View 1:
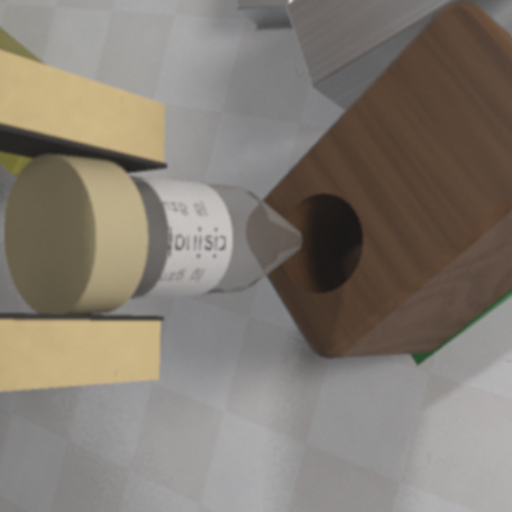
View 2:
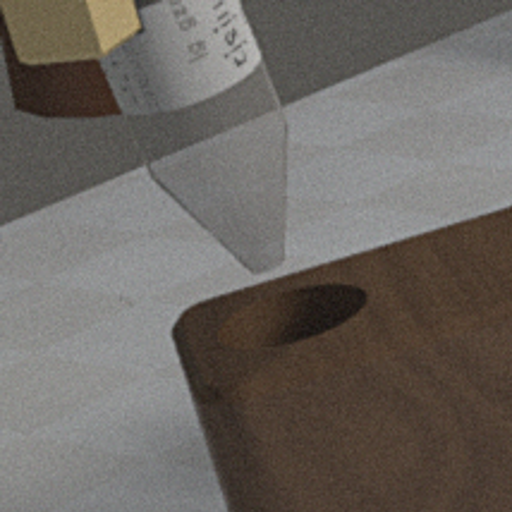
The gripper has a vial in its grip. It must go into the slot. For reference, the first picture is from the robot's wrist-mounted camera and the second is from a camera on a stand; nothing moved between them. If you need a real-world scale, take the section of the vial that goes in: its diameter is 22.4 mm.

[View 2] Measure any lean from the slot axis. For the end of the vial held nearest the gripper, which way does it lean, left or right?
left

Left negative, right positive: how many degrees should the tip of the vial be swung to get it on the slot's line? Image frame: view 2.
-5°

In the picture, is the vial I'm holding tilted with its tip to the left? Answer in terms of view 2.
No

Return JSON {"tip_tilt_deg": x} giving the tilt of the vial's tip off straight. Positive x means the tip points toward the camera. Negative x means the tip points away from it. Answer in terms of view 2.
{"tip_tilt_deg": -2}

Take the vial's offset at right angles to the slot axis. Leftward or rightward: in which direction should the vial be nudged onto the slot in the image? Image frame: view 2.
Rightward

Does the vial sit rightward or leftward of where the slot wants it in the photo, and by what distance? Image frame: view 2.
Leftward, 1.5 mm

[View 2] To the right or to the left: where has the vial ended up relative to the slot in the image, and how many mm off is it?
To the left, 1.5 mm

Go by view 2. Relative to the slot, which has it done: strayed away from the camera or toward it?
away

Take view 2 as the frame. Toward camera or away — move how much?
1.0 mm toward the camera.
